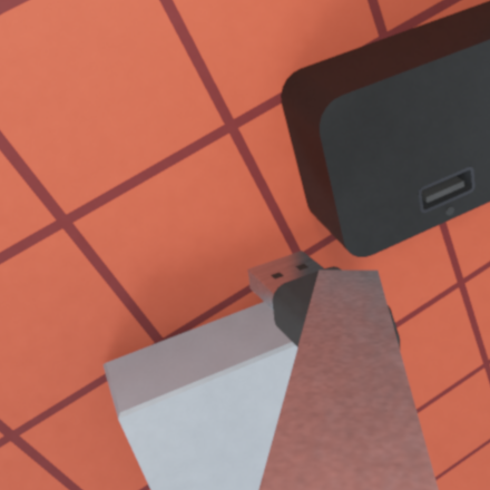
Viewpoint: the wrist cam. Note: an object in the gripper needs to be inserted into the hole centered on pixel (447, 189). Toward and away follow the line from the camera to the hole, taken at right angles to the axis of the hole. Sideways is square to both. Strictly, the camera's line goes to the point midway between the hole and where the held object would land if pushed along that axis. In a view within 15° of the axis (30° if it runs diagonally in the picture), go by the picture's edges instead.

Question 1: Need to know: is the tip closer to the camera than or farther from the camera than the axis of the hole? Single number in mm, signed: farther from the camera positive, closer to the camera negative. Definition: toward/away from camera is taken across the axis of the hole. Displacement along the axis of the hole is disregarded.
-21
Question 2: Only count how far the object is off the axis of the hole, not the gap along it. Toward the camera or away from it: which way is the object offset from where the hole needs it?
Toward
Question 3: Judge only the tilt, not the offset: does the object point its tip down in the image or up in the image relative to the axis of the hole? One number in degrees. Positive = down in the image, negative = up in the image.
+7
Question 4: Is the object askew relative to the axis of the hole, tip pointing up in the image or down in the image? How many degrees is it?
7° down
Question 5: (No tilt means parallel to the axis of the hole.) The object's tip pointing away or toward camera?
toward
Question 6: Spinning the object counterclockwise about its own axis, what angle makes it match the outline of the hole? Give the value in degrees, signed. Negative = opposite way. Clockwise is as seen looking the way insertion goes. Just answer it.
+11
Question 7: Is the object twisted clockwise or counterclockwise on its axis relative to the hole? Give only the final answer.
clockwise
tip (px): (276, 268)
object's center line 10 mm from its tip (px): (302, 291)
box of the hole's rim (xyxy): [420, 169, 472, 210]
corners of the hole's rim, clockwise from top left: (420, 190), (470, 169), (472, 189), (423, 210)
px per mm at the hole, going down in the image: 4.7
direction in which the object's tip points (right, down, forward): [-0.55, -0.42, 0.72]
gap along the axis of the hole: 3 mm
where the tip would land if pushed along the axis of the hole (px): (271, 262)
